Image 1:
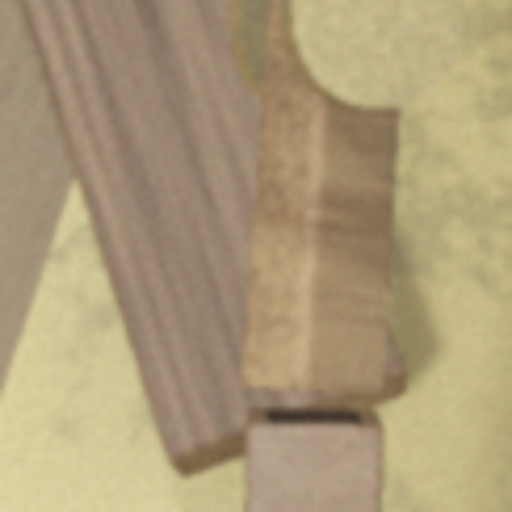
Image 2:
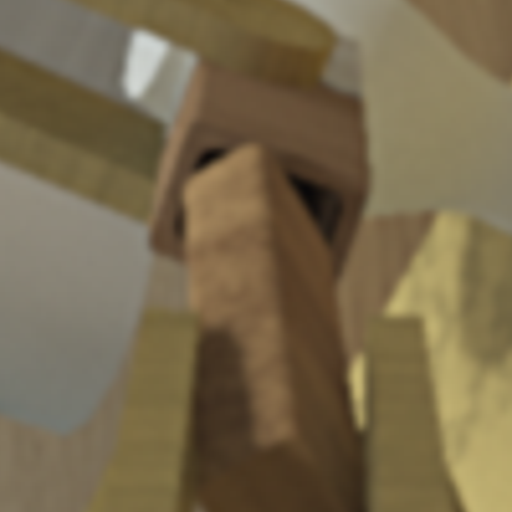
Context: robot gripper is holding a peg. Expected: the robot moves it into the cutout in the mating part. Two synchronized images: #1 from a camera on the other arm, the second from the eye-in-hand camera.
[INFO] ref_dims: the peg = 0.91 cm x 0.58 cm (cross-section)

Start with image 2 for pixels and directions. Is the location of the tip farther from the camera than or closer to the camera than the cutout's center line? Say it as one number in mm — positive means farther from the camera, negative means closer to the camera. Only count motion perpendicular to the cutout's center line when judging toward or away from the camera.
-0.2
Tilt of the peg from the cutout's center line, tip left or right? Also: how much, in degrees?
4 degrees left
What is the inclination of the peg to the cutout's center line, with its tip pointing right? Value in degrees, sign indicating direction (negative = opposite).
-4
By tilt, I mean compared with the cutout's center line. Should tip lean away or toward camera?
away
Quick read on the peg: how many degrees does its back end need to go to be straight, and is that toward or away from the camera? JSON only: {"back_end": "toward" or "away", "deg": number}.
{"back_end": "toward", "deg": 5}
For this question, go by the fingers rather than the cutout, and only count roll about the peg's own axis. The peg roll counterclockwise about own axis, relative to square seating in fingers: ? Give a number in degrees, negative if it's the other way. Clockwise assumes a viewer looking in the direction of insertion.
+32
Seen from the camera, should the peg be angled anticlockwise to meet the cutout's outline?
Yes
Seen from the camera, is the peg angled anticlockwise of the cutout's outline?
No
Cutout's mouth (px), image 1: (313, 416)
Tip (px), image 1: (312, 390)
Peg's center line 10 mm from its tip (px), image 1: (323, 236)
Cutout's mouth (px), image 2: (259, 215)
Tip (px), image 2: (257, 222)
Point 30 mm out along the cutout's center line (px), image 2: (247, 429)
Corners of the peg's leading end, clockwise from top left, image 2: (179, 185), (260, 136), (335, 259), (254, 307)
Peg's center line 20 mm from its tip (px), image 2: (275, 387)
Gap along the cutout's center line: 1.7 mm
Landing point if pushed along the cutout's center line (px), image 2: (258, 213)
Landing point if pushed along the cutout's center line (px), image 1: (311, 416)
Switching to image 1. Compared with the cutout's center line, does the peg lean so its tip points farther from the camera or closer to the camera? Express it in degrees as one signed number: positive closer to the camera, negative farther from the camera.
+5
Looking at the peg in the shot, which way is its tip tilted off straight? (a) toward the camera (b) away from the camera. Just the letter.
a
